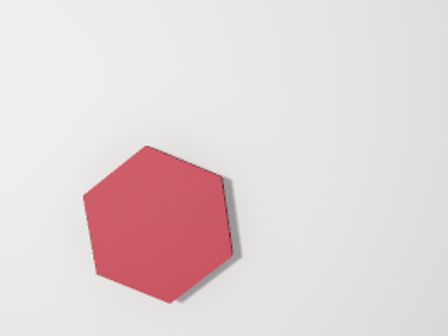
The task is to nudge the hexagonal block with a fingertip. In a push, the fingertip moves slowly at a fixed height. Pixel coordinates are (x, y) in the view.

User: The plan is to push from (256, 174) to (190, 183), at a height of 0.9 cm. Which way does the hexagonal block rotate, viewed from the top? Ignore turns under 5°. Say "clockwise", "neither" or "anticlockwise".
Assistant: anticlockwise
